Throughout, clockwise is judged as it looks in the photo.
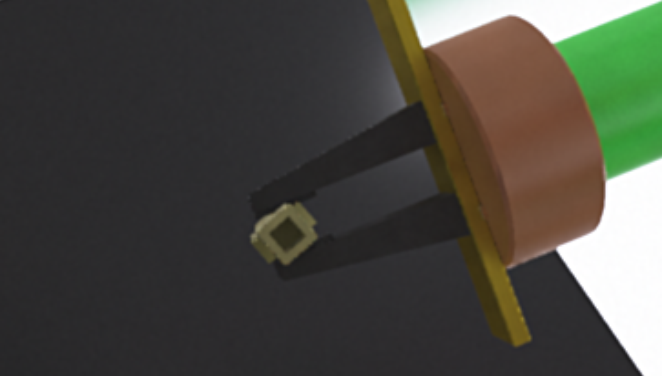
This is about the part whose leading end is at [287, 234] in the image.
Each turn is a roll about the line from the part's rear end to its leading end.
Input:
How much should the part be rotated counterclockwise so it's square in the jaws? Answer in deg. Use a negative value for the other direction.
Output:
-19

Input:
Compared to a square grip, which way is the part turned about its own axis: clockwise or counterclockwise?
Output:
counterclockwise
